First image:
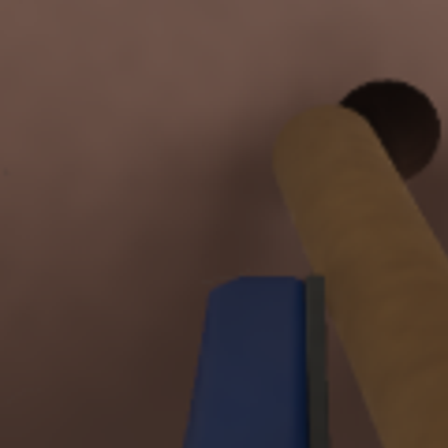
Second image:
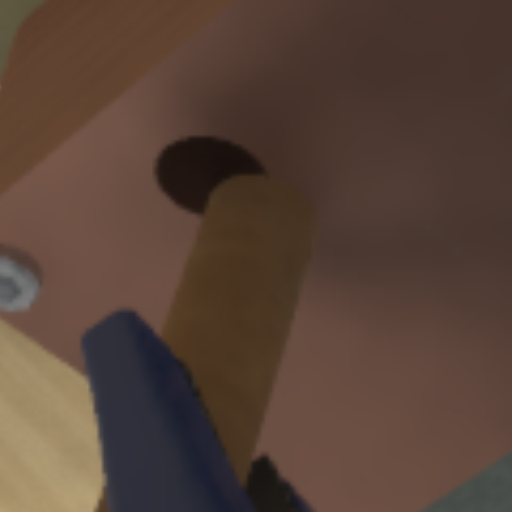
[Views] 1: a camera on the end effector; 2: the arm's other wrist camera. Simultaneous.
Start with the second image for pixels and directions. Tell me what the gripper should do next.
Swing the gripped round peg's rear end 5.5° to the right and 5.3° further from the camera, pivoting on its leading end. Shift the gripped round peg 4.3 mm to the left and 2.4 mm nearer to the camera. Then slide it straight in.
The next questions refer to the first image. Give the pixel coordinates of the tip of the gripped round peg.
(325, 156)
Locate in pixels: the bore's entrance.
(384, 132)
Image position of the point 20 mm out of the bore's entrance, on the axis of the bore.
(405, 238)
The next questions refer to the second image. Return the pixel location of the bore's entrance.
(211, 178)
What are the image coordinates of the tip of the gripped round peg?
(262, 218)
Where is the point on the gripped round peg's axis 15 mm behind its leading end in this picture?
(219, 349)
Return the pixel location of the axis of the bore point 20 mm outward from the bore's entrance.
(170, 379)
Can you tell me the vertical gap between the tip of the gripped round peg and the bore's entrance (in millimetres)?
0.7 mm
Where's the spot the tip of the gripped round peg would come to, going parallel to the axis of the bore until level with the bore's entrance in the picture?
(263, 212)
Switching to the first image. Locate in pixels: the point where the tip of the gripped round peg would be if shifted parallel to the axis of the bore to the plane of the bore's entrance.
(325, 153)
